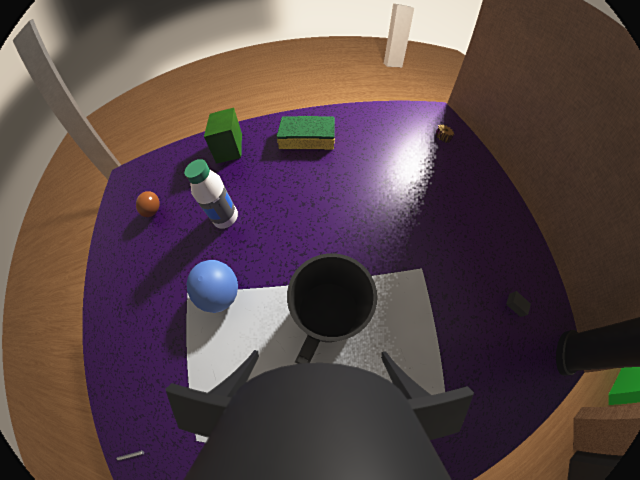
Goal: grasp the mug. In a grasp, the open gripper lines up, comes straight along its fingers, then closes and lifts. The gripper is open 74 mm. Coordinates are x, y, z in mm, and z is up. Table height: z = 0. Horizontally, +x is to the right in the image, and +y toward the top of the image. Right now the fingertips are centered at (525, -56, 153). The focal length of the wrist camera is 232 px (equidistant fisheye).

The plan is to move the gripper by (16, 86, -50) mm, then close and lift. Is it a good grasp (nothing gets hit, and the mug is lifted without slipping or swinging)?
No

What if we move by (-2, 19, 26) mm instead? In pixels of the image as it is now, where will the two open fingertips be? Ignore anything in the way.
(244, 317) and (389, 319)

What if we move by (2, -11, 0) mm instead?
(260, 371) and (384, 372)
